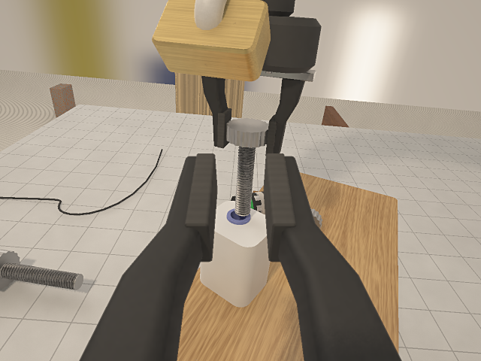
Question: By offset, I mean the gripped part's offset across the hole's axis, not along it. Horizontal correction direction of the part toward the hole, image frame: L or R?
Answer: L
